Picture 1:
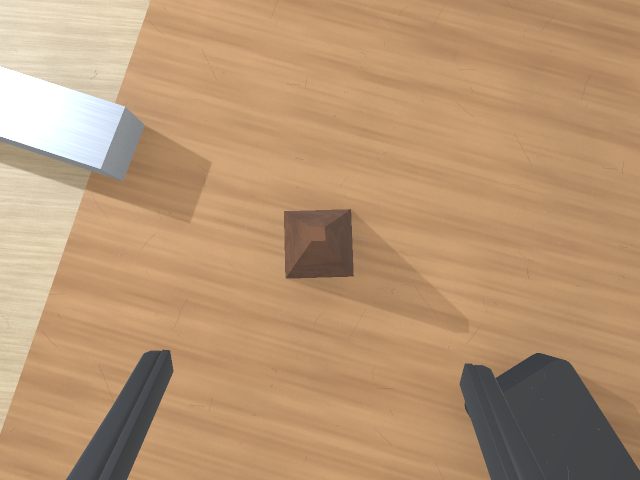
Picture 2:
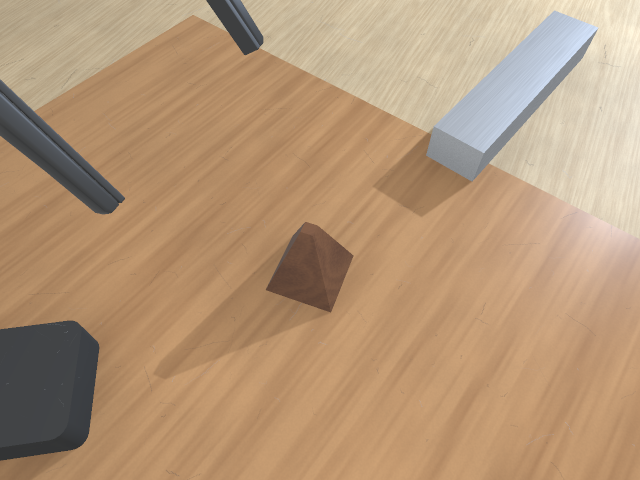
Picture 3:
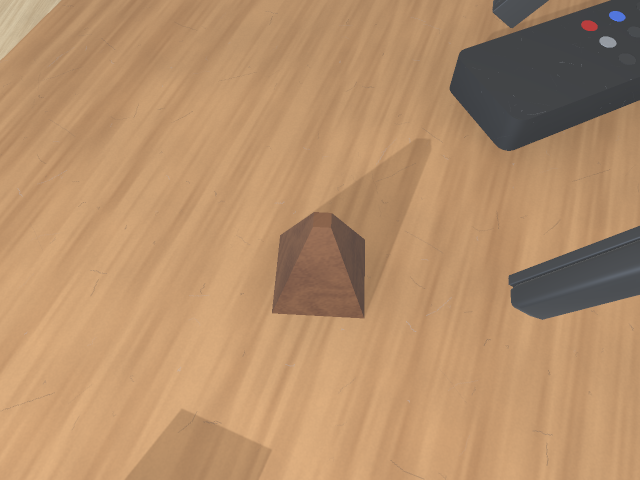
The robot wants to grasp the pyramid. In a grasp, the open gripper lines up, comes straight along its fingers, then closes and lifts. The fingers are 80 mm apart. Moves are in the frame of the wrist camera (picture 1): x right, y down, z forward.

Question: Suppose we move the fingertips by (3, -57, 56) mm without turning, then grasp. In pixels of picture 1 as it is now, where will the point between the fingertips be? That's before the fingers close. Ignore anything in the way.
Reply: (324, 185)

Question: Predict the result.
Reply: The fingers miss it, and close on air.
